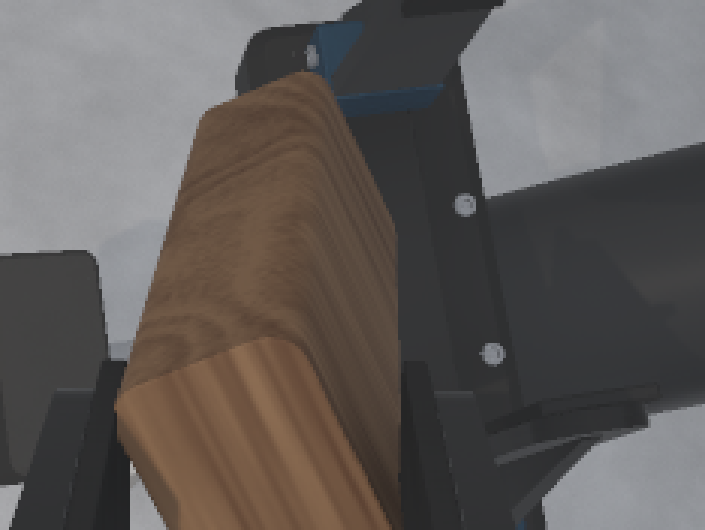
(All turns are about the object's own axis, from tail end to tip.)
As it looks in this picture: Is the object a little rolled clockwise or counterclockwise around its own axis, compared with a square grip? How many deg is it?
24.9 deg counterclockwise
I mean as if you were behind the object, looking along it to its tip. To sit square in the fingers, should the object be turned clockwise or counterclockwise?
Clockwise
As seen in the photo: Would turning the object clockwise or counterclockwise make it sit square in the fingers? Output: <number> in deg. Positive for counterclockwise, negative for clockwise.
-24.9
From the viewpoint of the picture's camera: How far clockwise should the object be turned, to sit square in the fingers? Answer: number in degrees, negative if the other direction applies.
+24.9
